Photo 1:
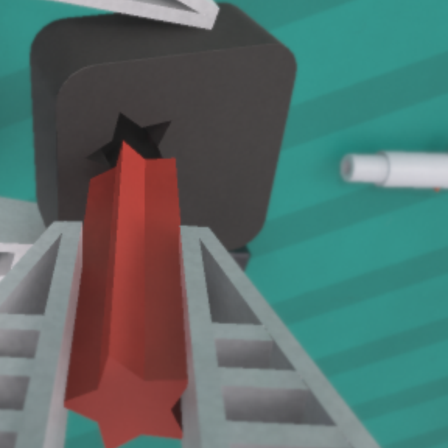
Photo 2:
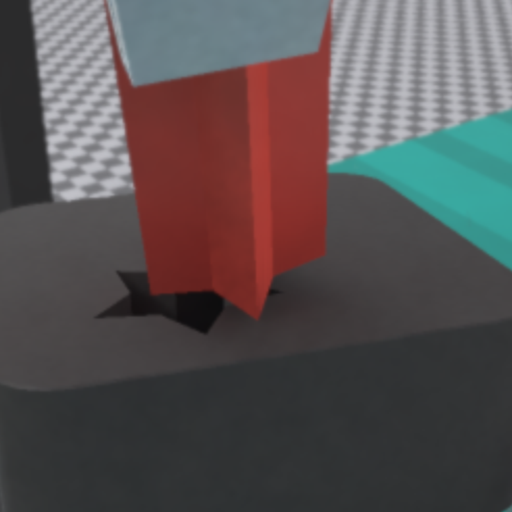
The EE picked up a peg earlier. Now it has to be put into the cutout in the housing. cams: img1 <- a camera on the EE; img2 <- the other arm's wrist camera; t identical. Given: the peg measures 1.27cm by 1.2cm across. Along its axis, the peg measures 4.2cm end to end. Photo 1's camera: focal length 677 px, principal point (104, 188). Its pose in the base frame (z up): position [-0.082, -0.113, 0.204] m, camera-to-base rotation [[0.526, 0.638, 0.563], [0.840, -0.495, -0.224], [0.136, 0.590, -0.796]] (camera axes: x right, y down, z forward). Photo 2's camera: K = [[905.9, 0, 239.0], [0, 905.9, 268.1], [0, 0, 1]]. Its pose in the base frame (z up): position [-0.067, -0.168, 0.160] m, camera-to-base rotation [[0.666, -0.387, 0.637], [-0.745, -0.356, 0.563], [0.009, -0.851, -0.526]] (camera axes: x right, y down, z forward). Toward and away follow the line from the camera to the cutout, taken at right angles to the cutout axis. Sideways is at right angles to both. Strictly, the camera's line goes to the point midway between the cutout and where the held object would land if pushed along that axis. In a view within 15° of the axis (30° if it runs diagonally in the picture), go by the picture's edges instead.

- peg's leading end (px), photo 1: (136, 180)
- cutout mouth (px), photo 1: (132, 150)
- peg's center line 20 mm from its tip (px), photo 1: (134, 263)
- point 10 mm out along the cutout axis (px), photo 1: (157, 190)
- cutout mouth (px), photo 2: (184, 292)
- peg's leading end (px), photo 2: (232, 255)
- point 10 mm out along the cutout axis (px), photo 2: (175, 157)
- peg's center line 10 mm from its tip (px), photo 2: (224, 141)
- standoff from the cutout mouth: 2 mm
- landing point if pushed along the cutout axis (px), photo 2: (233, 286)
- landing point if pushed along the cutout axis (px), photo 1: (130, 171)

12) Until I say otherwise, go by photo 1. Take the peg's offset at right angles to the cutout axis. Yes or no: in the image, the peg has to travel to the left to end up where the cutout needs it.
No

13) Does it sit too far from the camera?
Yes.

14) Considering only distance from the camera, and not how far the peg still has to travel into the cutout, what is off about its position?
It is too far from the camera

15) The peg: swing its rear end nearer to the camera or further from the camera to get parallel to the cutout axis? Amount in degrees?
16° further

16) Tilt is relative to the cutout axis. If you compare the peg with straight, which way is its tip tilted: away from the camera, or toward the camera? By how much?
Away from the camera, 16 degrees

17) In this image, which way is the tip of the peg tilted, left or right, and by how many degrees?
Right, 15 degrees

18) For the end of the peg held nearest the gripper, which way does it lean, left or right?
left
